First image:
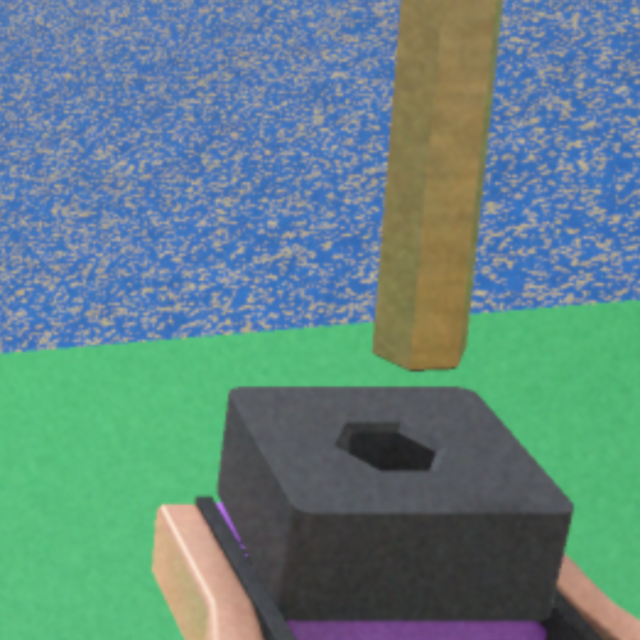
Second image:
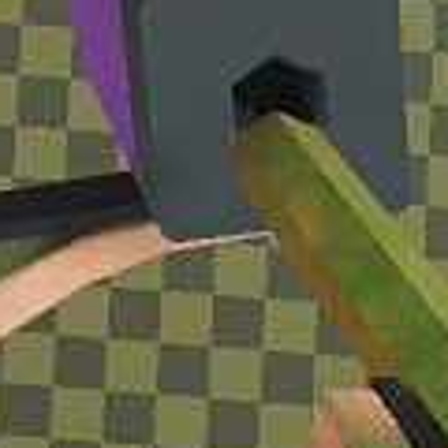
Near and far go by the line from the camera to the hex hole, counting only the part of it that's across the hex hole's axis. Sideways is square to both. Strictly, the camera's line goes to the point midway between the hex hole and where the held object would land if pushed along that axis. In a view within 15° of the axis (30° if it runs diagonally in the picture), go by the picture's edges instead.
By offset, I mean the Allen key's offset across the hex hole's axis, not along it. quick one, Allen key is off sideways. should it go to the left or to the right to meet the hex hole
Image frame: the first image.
to the left
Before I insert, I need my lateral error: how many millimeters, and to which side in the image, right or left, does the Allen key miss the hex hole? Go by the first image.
1 mm, right
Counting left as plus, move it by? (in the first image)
1 mm
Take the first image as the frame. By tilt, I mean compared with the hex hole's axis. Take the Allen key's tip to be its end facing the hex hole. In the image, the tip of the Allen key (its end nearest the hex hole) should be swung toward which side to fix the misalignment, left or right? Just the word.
left
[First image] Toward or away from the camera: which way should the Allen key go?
Away from the camera
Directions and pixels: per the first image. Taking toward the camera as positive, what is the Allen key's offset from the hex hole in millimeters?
2 mm
